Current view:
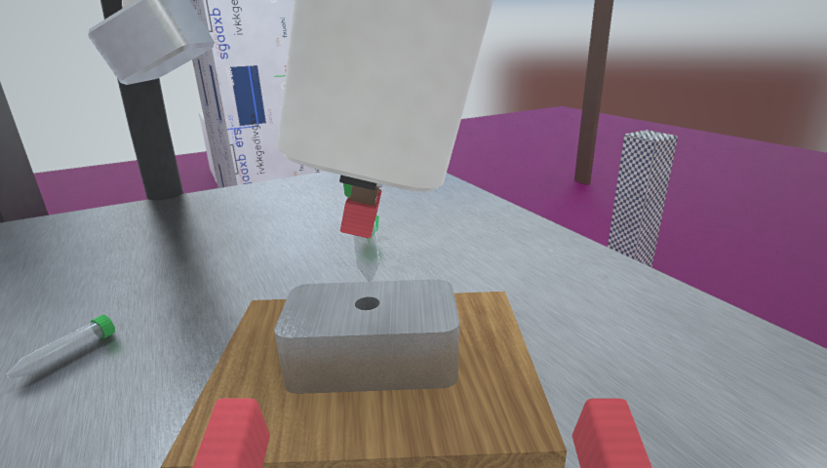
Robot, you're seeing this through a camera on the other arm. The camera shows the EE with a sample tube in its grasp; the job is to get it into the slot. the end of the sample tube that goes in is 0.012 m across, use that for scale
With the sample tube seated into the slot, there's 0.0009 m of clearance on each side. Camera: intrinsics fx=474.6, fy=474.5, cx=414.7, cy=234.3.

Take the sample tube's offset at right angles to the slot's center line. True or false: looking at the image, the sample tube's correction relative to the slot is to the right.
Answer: False
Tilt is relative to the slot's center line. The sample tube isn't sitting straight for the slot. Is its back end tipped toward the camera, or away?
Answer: Toward
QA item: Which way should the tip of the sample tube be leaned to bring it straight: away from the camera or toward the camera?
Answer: The tip should be leaned 6.2° toward the camera.
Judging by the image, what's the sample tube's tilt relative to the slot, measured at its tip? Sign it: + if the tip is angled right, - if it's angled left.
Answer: 1.9°
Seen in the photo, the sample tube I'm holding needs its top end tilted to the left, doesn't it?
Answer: No
